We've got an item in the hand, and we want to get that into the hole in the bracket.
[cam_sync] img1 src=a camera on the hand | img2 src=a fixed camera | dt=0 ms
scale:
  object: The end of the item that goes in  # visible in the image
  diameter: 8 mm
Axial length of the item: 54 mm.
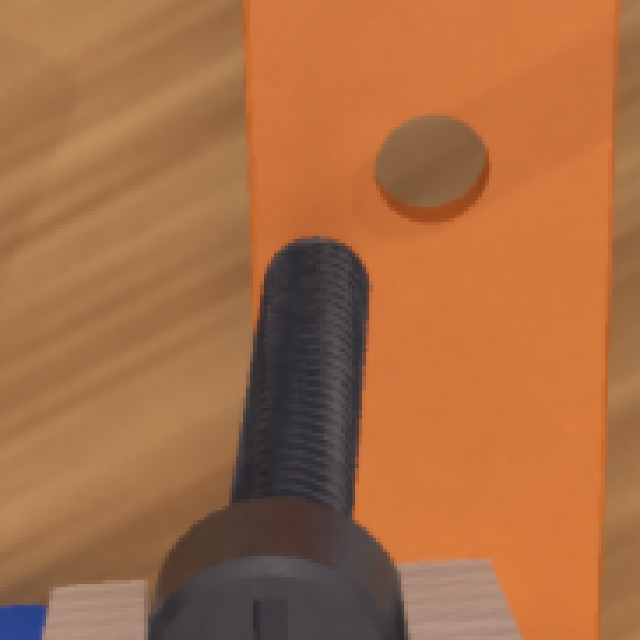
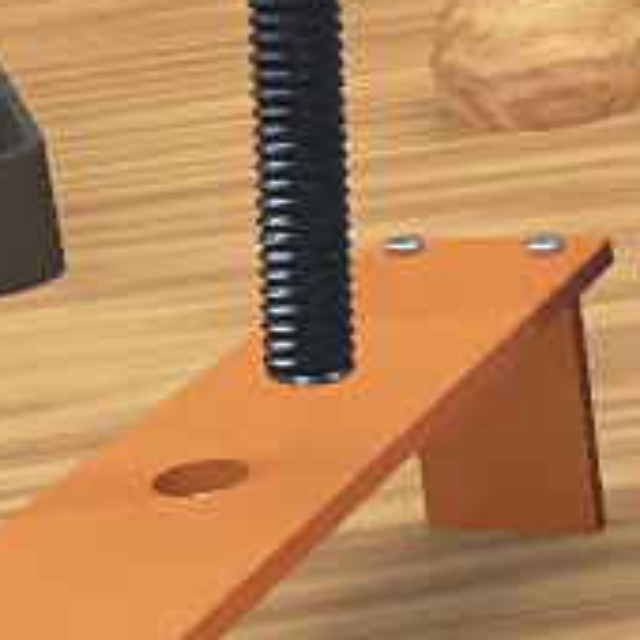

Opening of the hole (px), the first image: (432, 169)
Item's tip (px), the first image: (317, 283)
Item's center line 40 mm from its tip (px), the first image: (286, 554)
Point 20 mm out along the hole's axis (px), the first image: (458, 280)
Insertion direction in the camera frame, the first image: [-0.06, -0.53, 0.85]
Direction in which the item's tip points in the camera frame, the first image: [0.05, -0.53, 0.85]
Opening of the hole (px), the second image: (201, 477)
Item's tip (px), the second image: (310, 371)
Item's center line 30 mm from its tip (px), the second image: (295, 29)
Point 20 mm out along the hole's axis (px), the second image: (165, 256)
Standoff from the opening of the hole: 8.0 mm
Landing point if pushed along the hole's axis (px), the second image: (322, 458)
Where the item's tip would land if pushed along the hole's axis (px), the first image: (310, 239)
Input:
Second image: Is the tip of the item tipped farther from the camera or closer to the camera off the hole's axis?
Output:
Farther
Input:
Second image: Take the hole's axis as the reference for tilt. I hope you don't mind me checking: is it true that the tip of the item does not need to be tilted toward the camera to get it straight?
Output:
No
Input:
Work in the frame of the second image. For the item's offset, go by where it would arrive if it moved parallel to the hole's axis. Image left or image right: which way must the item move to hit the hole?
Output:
Image left
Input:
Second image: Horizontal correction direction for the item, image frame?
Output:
left
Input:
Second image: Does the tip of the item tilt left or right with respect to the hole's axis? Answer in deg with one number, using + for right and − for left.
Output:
-5
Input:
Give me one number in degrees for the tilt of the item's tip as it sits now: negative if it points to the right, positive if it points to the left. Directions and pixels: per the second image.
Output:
+5°
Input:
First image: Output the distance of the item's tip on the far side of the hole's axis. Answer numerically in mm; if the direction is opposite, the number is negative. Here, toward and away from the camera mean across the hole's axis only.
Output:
3.6
